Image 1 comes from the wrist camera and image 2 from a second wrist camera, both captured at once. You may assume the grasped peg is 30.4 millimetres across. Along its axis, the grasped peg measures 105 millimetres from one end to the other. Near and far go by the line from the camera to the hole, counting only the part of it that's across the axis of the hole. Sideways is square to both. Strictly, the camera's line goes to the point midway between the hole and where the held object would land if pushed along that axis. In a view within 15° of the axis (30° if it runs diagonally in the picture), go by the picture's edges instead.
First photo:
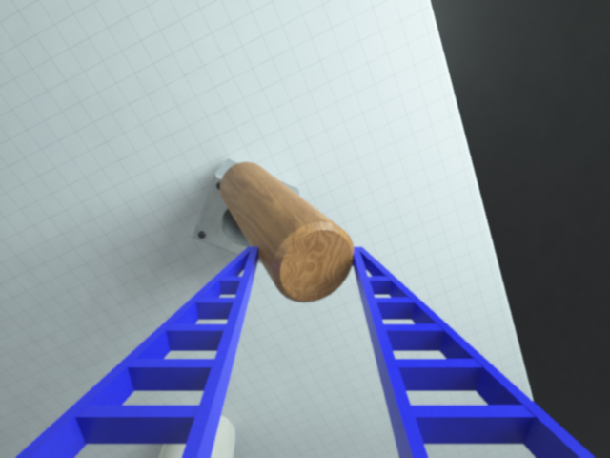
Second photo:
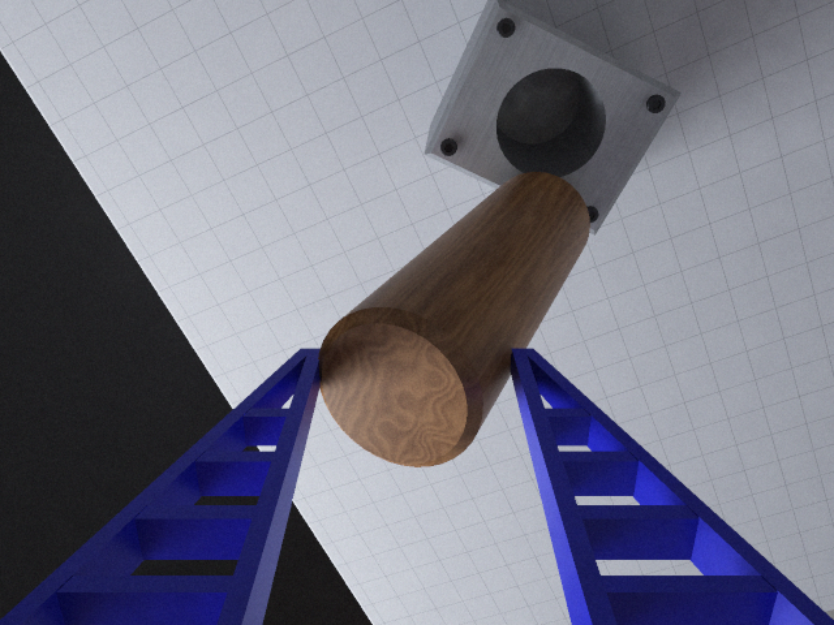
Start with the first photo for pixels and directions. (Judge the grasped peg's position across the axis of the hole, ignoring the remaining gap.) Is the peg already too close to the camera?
Yes
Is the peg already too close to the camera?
Yes
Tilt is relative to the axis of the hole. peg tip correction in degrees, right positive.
18.0
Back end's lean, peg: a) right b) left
a
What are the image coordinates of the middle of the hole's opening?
x=245, y=224
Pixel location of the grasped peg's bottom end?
x=245, y=186
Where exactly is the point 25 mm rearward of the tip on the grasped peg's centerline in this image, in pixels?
x=256, y=198
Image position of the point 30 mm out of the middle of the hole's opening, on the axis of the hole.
x=240, y=244
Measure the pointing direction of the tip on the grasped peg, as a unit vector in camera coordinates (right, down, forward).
[-0.38, -0.36, 0.85]
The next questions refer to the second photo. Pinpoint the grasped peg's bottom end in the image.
x=538, y=222
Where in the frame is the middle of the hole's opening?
x=550, y=125
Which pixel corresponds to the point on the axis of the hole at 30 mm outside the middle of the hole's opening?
x=564, y=147
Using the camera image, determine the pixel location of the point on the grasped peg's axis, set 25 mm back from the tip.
x=516, y=248
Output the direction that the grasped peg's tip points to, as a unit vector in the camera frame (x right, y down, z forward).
[0.38, -0.38, 0.84]
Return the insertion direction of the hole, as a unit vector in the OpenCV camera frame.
[0.06, -0.43, 0.90]
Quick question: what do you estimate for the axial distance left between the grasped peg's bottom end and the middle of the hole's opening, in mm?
6 mm
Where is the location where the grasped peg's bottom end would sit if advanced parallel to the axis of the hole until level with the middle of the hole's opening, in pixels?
x=536, y=215
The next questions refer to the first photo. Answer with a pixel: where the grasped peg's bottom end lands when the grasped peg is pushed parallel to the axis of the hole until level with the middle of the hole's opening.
x=246, y=183
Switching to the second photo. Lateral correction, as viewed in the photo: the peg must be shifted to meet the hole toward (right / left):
Right
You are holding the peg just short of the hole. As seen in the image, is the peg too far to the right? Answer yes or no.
No
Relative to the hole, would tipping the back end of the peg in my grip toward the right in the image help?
Yes
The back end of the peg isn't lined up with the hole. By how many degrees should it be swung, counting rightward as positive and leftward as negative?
+16.5°
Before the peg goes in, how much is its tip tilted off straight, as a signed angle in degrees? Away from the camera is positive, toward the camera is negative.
+9.5°
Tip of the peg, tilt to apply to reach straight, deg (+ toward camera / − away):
9.5°
